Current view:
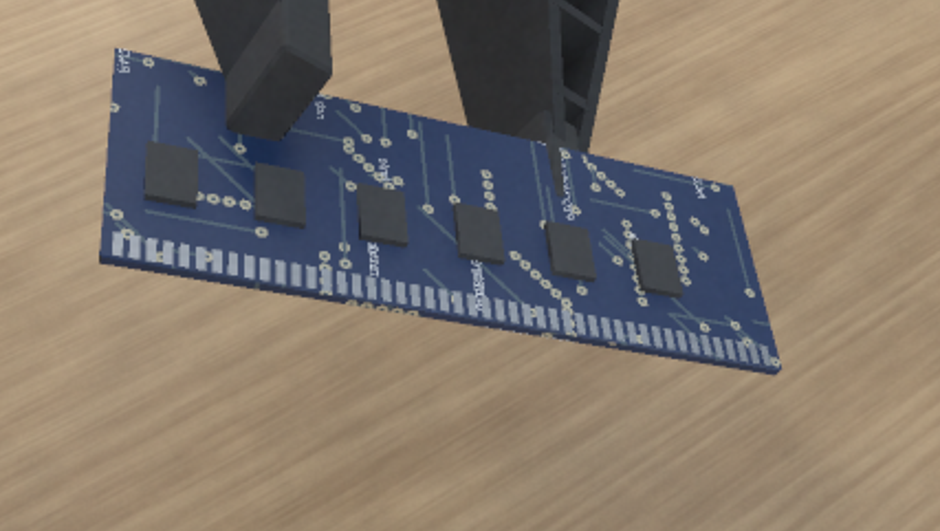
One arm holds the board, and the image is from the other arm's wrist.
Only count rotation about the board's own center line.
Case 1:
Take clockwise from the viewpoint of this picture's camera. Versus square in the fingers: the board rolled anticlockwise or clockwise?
Anticlockwise
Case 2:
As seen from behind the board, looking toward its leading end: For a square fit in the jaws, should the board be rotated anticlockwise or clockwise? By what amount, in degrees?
18° anticlockwise
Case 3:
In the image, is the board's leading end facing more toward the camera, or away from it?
Toward
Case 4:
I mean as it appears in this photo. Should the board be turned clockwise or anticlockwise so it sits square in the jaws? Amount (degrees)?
18° clockwise
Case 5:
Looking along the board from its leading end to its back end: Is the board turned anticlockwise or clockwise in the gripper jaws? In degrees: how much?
18° anticlockwise
